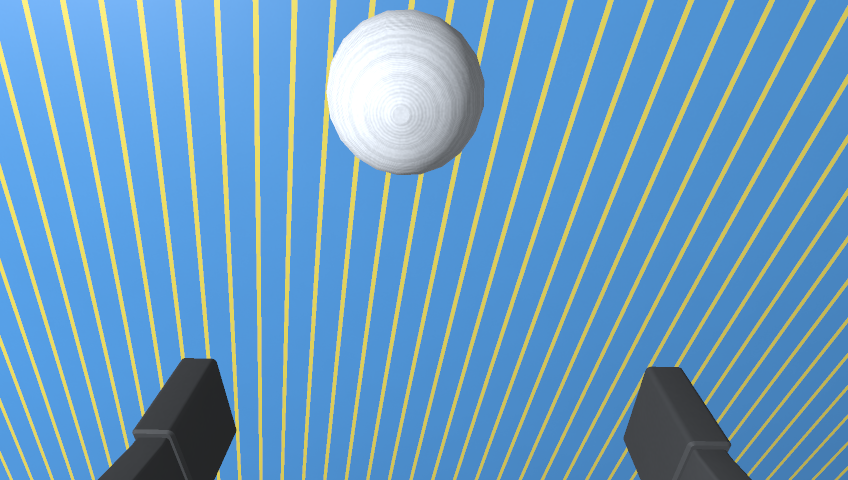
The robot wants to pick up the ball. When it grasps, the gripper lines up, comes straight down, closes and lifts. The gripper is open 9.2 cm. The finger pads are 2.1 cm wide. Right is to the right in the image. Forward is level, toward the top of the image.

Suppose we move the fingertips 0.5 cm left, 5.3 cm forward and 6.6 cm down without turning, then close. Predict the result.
It's held firmly, and lifts cleanly.

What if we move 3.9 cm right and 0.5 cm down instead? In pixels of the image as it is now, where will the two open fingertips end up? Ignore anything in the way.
[400, 383] and [793, 390]

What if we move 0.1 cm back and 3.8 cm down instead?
[278, 299] and [583, 304]

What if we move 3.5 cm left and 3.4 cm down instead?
[156, 304] and [468, 310]

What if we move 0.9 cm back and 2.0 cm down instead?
[263, 363] and [597, 369]

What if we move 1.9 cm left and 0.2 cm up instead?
[140, 400] and [548, 408]

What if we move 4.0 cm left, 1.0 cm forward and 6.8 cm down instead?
[187, 222] and [449, 225]

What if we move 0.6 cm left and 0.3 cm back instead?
[203, 405] and [601, 413]

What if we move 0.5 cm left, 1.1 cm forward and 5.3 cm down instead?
[271, 242] and [559, 246]
